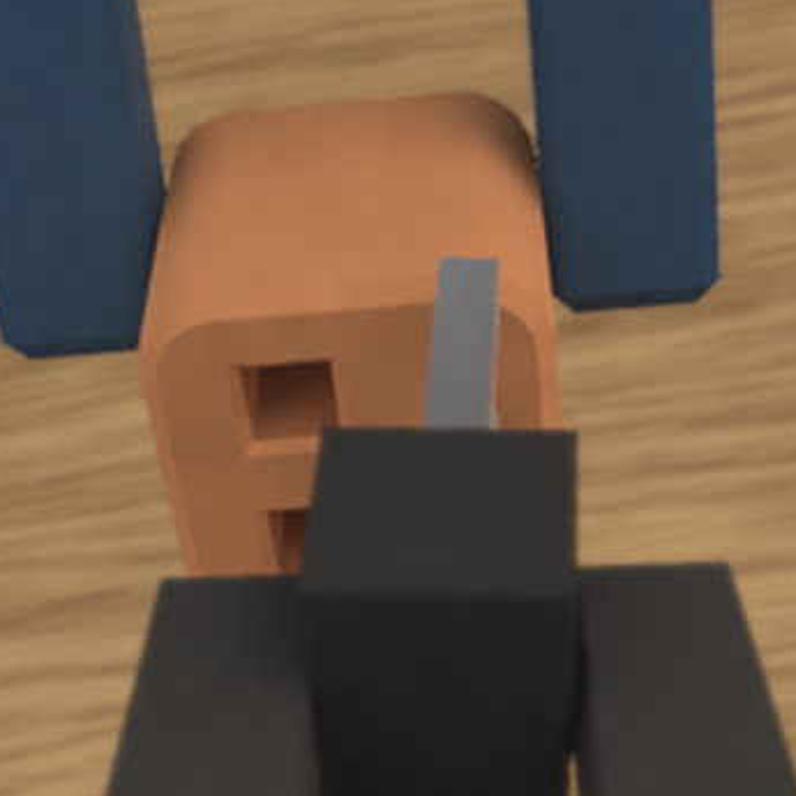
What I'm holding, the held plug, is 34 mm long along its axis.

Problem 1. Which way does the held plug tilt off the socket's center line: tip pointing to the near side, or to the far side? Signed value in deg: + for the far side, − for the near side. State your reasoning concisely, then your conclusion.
If it were straight, the held plug would be seen about 35° from end-on
It's seen about 37° from end-on
Its rear end leans 37 - 35 = 2° to the far side, so its tip points to the near side
Final answer: -2
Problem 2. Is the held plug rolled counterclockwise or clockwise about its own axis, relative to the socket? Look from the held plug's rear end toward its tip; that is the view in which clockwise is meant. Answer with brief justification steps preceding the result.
Across its tip, its midline runs from (442,360) to (499,361)
Matched to the socket, that would run from (442,362) to (499,359)
So it's rolled about 4° clockwise
Final answer: Clockwise
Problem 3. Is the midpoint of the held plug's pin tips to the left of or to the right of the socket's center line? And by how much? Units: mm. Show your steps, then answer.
Tip at (470,361), socket at (303,479)
Gap along the axis ≈ 1.4 mm
Pushed straight in, it lands at (470,348)
Its miss has a component of 165.7 px right
Scale that way ≈ 15.2 px/mm
Offset = 165.7 / 15.2 = 10.9 mm
Final answer: Right, 10.9 mm
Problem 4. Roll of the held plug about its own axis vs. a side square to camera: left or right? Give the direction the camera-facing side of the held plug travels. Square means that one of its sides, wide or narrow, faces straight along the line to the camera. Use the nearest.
Left
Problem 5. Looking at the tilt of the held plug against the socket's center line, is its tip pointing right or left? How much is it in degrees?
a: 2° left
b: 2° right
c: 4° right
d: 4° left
c
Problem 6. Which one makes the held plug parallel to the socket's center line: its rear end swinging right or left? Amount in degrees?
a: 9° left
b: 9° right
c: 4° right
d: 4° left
c
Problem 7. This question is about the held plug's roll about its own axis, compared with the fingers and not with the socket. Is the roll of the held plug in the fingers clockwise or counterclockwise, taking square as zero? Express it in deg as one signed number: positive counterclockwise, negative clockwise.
0
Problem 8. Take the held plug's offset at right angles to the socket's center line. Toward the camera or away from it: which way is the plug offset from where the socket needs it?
Toward
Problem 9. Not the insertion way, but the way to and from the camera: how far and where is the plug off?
10.8 mm too close to the camera
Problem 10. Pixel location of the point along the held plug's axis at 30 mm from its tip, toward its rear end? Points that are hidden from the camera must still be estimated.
(446,712)
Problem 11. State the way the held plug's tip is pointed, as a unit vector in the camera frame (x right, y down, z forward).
[0.06, -0.70, 0.71]
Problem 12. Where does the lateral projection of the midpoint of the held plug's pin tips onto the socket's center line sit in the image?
(302,492)
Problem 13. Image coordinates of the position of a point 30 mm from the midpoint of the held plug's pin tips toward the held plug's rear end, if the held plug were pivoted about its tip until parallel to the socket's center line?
(487,693)
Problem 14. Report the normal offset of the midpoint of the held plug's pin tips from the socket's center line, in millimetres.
15.3 mm
